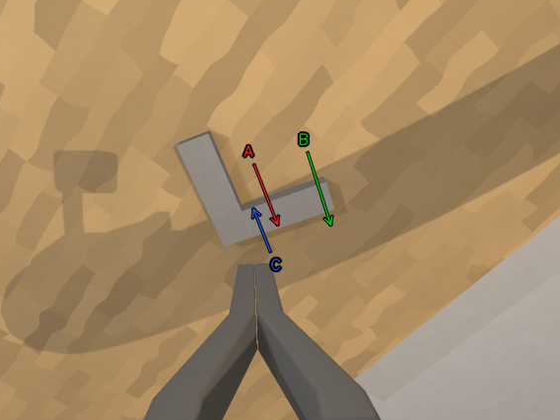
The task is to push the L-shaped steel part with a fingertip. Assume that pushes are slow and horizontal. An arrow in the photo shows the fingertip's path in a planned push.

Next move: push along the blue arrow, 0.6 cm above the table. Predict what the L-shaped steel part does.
It slides along with almost no turn.
